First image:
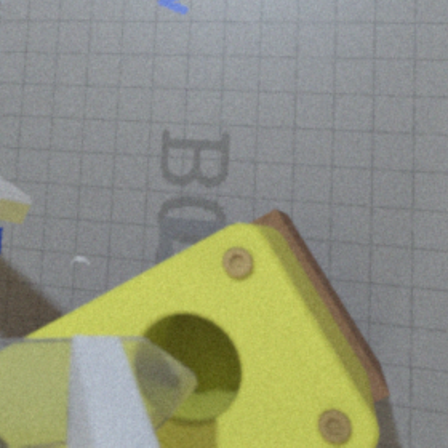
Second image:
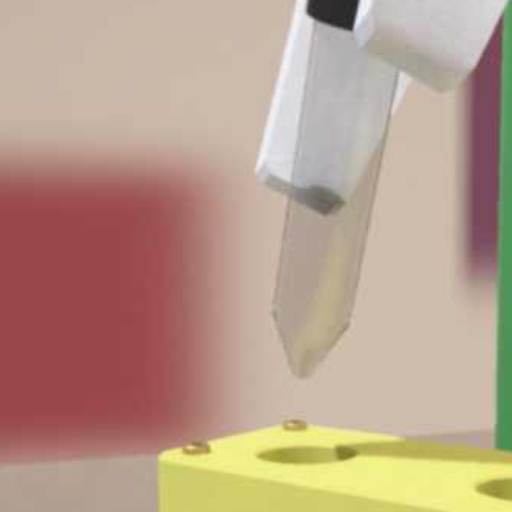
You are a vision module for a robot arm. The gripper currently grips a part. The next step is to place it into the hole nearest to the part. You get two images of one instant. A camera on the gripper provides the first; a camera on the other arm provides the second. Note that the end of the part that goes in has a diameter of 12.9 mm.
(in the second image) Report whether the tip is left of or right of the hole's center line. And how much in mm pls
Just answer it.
Left, 0.8 mm
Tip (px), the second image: (301, 373)
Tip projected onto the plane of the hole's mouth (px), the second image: (301, 450)

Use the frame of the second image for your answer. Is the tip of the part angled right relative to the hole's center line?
No

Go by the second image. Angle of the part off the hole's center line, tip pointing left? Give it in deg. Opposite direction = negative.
+8
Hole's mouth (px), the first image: (186, 368)
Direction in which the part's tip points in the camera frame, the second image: [-0.17, 0.85, 0.49]
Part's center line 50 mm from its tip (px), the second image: (351, 81)
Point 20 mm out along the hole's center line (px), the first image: (164, 386)
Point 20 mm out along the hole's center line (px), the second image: (306, 334)

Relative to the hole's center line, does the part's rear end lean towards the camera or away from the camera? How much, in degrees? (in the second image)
Towards, 27°

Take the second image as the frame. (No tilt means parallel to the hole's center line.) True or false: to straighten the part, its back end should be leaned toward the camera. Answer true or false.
false
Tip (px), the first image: (187, 381)
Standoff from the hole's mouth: 13.2 mm
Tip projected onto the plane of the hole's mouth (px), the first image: (199, 369)
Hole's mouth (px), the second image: (306, 453)
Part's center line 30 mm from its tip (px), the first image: (38, 392)

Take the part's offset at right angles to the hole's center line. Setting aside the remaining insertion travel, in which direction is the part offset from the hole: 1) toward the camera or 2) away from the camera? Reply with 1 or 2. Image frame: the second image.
2

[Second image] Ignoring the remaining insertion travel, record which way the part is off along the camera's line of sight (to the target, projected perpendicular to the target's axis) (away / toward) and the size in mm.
Away, 1.9 mm

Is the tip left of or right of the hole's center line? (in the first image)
Right
